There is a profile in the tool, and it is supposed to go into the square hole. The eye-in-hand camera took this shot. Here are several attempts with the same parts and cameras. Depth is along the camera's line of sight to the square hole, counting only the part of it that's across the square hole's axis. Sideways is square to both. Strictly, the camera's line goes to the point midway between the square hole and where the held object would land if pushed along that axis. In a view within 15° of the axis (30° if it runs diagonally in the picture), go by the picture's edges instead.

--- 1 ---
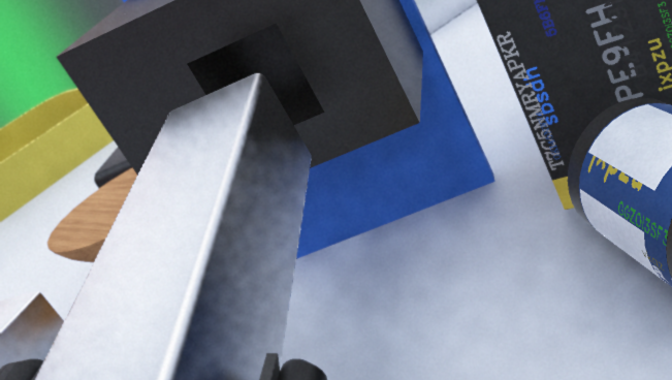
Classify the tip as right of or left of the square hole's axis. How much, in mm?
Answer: 1.7 mm right
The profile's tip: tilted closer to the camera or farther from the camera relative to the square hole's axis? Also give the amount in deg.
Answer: 1 deg closer
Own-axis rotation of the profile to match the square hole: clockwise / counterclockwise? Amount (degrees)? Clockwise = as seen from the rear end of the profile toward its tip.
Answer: 1 deg counterclockwise
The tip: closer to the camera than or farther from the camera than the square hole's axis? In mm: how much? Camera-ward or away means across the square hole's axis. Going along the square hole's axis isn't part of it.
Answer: 1.0 mm farther
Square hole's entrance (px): [256, 88]

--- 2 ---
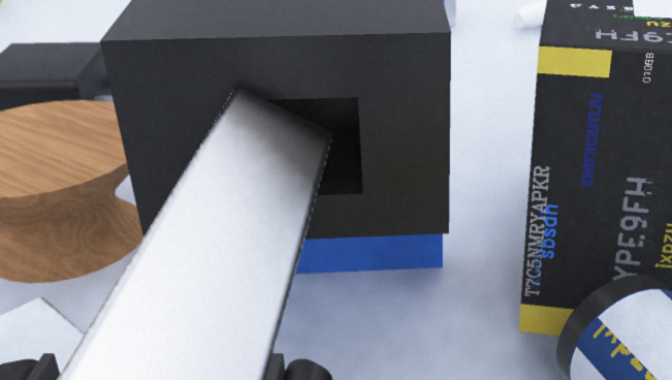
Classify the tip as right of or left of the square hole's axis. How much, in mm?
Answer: 7.5 mm left
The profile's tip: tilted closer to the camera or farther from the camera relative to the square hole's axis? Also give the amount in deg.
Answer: 2 deg farther
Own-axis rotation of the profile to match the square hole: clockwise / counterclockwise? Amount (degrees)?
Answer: 28 deg counterclockwise
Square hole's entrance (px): [306, 148]

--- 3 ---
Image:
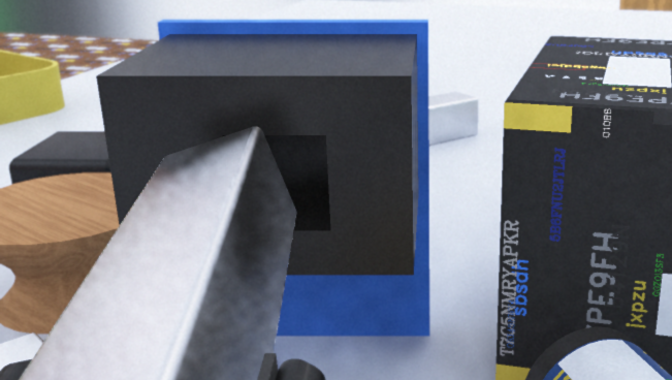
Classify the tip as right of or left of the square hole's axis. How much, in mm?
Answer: 7.5 mm left
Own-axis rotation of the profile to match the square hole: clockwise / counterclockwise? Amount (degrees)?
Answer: 18 deg clockwise
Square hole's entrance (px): [277, 184]

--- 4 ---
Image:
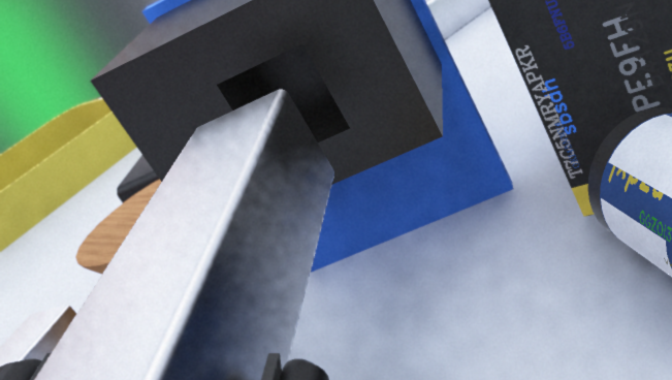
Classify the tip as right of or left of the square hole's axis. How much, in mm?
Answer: 0.2 mm right
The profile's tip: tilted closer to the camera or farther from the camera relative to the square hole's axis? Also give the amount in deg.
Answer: 0 deg
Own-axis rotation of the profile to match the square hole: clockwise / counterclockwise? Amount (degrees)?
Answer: 0 deg
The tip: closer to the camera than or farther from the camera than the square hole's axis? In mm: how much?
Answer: 0.3 mm closer
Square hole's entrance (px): [284, 106]

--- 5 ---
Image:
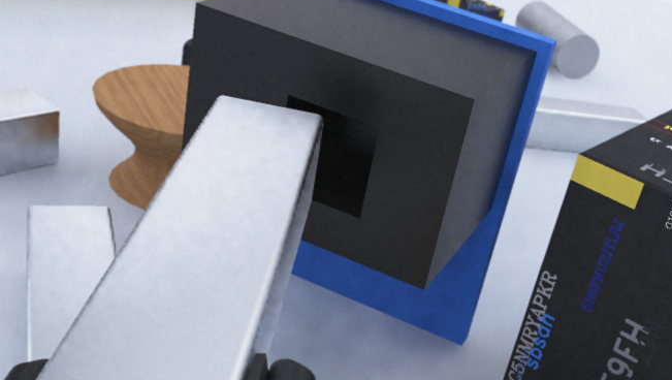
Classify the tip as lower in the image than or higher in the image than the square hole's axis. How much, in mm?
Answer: 6.6 mm higher
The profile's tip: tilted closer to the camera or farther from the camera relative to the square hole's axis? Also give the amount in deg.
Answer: 14 deg farther
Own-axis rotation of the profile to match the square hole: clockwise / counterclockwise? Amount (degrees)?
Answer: 1 deg clockwise
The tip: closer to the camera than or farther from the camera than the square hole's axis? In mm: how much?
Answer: 0.2 mm farther
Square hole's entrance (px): [324, 157]

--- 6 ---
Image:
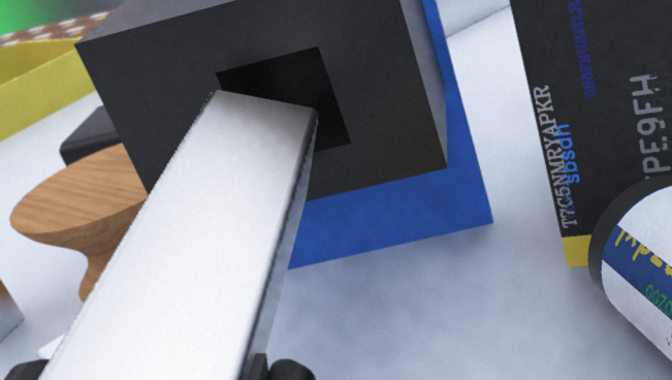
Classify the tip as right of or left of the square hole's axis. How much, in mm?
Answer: 1.5 mm left
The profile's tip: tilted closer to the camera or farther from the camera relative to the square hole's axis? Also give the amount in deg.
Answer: 0 deg
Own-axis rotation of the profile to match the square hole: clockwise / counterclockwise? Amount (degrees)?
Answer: 27 deg counterclockwise
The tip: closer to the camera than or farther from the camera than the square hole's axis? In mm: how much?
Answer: 4.7 mm farther
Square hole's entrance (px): [284, 108]

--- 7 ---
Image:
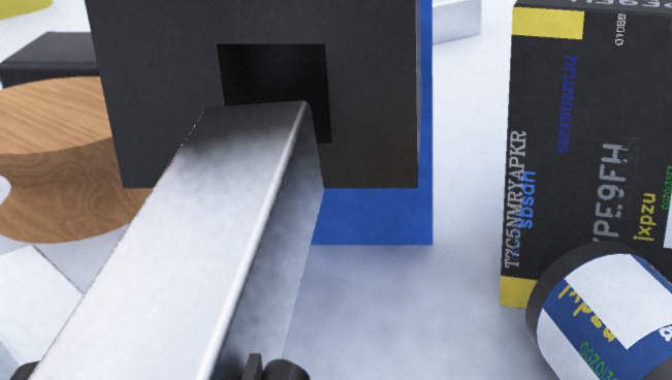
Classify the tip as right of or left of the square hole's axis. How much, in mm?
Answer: 2.7 mm right
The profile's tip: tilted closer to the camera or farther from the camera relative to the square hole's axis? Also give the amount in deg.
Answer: 0 deg
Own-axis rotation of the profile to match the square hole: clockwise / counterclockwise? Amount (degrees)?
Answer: 4 deg clockwise
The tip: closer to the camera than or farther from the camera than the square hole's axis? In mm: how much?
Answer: 6.5 mm farther
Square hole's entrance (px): [276, 95]

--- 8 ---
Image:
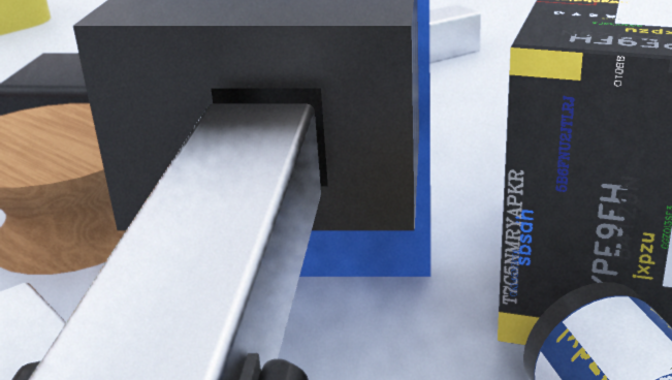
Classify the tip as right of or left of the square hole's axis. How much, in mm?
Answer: 0.0 mm
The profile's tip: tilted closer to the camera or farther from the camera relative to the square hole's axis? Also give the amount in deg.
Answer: 0 deg
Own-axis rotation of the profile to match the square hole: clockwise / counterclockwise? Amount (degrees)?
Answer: 0 deg
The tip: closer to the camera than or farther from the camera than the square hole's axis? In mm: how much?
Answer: 0.0 mm
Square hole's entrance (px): [271, 139]
